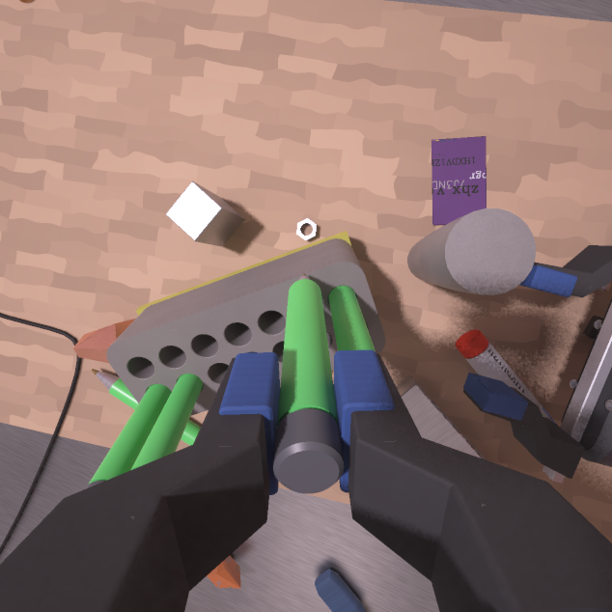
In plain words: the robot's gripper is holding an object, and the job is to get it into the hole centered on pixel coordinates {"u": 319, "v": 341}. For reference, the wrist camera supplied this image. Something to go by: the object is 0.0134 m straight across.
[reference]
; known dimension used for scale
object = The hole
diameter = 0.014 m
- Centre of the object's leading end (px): (304, 275)
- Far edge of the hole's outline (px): (320, 352)
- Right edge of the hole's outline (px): (332, 340)
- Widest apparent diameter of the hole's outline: 27 px
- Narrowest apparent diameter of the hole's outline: 23 px
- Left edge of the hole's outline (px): (306, 342)
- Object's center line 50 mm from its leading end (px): (305, 328)
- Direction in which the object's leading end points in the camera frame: [-0.03, -0.38, 0.92]
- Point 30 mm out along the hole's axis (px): (322, 377)
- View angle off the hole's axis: 32 degrees
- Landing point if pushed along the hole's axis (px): (304, 272)
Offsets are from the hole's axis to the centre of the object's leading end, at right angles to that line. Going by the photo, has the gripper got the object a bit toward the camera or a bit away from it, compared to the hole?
A bit toward the camera, 39.1 mm.
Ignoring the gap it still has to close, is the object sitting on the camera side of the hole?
Yes
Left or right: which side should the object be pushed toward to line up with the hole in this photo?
right
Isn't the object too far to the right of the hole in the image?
No
